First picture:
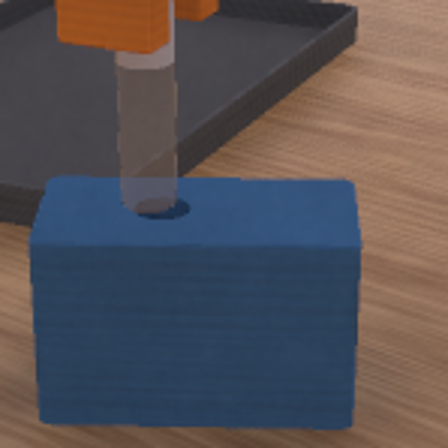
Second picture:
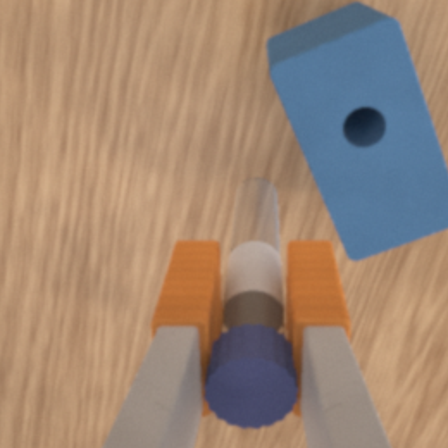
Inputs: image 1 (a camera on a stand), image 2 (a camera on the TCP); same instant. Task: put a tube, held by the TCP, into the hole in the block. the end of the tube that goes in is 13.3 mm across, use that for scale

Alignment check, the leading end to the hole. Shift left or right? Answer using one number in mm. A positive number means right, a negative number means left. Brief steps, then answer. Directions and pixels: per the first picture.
Leading end at (149, 203), hole at (162, 208)
Gap along the axis ≈ 18.6 mm
Pushed straight in, it lands at (151, 274)
Its miss has a component of 12.2 px left
Scale that way ≈ 3.95 px/mm
Offset = 12.2 / 3.95 = 3.1 mm
Answer: 3.1

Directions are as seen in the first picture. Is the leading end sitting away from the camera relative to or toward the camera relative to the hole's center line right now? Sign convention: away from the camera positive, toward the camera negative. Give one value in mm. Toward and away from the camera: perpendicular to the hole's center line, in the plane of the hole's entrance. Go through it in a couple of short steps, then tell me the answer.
The first picture: leading end at (149, 203), hole at (162, 208)
The second picture: leading end at (256, 194), hole at (364, 127)
Let g be the gap along the axis, d the offset away from the first picture's camera, and s the offset to the right in the first picture
s ≈ -3.1 mm
In the first picture it looks 1.2 mm out along the axis: 0.92 g + 0.39 d = 1.2
In the second picture it looks -40.4 mm across the axis (right is positive): 0.99 d - 0.11 s = -40.4
Solving: g = 18.7 mm, d = -41.2 mm
Answer: -41.2

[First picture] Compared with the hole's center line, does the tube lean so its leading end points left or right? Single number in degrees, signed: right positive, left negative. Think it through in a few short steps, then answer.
Leading end at (149, 203)
30 mm back along its center line: (145, 82)
If it were straight, that would be at (147, 81)
The difference has a component of 1.1 px left
At about 4.4 px/mm, that's 1.1 / 4.4 = 0.2 mm
Its tail end leans asin(0.2 / 30) = 0° that way
Answer: 0

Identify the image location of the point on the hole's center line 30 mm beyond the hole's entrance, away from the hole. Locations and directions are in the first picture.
(160, 99)

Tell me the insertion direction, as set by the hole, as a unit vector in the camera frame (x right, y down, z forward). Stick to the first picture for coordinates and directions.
[0.01, 0.88, 0.47]

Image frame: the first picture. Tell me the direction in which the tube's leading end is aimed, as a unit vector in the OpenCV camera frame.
[0.02, 0.87, 0.48]

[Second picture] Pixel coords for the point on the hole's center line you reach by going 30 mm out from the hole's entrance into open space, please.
(387, 164)

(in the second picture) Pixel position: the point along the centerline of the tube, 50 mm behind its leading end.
(253, 306)

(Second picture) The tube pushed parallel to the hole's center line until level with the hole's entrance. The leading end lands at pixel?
(256, 169)

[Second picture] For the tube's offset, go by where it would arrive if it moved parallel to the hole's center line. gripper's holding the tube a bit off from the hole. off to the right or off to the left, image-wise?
to the left
